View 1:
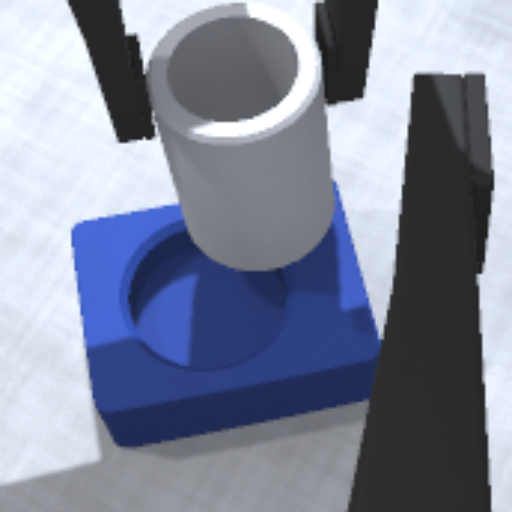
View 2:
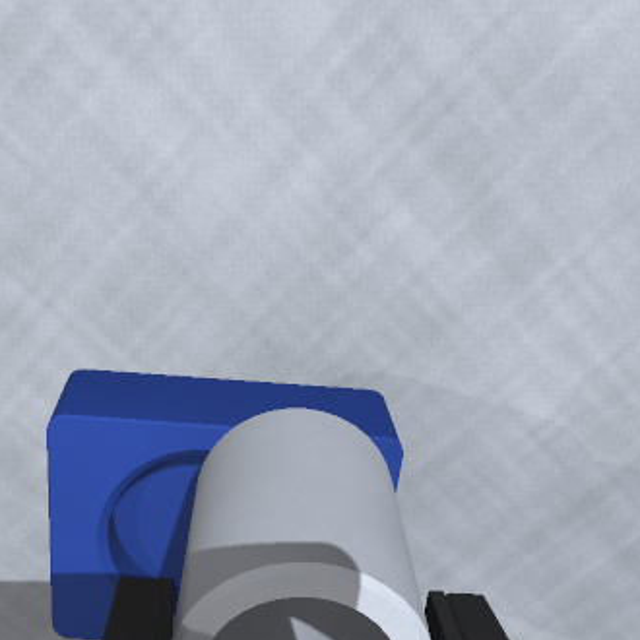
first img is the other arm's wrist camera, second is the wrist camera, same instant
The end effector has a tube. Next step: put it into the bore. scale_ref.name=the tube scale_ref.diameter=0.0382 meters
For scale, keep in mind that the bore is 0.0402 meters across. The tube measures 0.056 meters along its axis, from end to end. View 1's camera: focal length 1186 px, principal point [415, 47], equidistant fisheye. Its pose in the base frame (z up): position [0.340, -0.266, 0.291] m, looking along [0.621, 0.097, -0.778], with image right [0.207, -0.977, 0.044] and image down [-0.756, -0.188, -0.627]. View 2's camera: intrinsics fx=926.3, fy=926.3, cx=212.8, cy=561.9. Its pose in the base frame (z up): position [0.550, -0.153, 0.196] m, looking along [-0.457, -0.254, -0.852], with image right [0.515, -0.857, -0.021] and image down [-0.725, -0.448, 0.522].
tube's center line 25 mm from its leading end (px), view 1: [248, 148]
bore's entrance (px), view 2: [201, 545]
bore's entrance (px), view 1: [206, 291]
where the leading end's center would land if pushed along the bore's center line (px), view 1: [261, 221]
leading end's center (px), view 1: [258, 204]
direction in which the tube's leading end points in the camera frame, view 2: [0.06, -0.51, 0.86]
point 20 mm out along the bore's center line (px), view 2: [197, 597]

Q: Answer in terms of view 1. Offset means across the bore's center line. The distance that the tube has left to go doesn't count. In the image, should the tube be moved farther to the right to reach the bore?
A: No

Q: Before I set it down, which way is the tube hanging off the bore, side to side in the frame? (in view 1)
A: Right
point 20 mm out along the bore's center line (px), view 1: [197, 252]
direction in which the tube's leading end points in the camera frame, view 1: [-0.01, 0.62, 0.78]

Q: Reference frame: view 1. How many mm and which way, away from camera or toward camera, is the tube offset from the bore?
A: 17.2 mm away from the camera.

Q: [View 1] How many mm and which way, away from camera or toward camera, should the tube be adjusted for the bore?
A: 17.2 mm toward the camera.
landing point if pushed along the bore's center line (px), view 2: [291, 480]
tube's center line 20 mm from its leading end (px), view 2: [295, 552]
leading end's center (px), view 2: [293, 500]

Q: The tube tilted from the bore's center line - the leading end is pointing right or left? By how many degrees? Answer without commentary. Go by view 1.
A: right, 2 degrees

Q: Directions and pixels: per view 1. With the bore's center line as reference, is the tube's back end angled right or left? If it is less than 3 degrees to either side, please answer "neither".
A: neither
